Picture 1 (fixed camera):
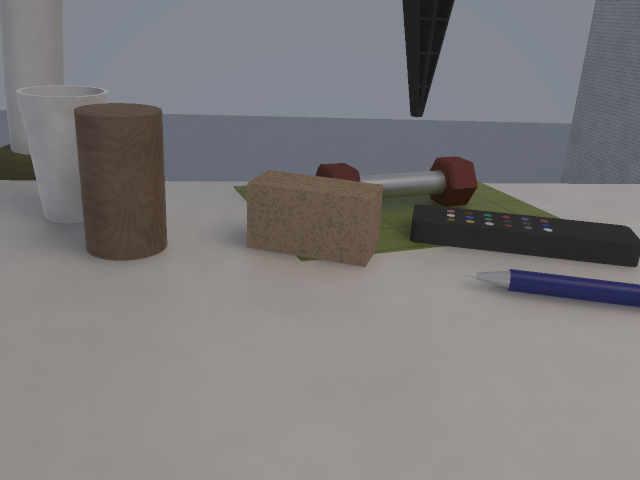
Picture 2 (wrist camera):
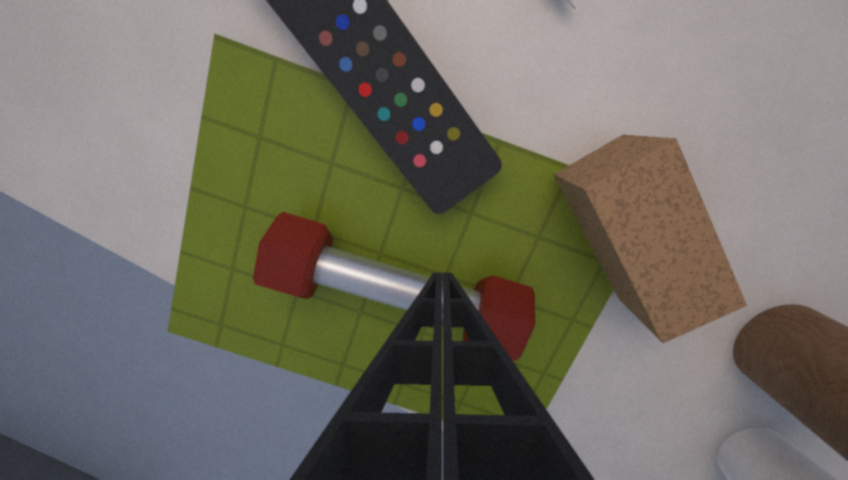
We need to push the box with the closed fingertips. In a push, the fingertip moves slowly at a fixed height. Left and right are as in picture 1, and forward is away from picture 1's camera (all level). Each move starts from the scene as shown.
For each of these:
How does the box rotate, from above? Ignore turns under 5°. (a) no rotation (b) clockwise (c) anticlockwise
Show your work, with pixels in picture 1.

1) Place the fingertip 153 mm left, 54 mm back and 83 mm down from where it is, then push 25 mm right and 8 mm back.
Center of mass: (314, 216)
Path: (234, 217) to (263, 221)
Looking along the push, its line passes 1 mm right of the center of mass.
That leaves almost no lever to turn it.
Answer: a

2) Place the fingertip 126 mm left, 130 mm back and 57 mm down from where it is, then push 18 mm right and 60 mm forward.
Center of mass: (314, 216)
Path: (258, 219) to (288, 196)
Looking along the push, its line passes 22 mm left of the center of mass.
Pushing on the left turns it clockwise.
Answer: b
